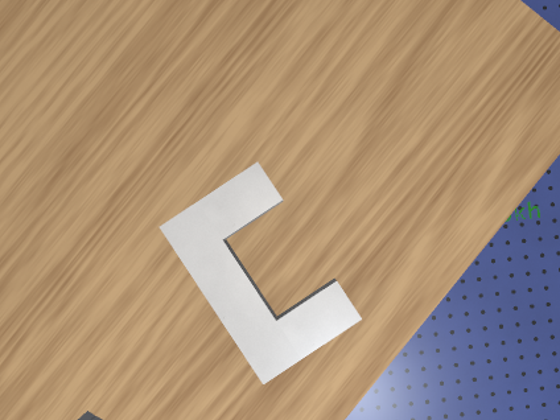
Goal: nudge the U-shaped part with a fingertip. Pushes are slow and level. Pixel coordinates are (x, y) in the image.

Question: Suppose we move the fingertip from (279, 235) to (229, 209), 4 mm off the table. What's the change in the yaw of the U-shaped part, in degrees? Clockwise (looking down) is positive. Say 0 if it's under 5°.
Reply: -16
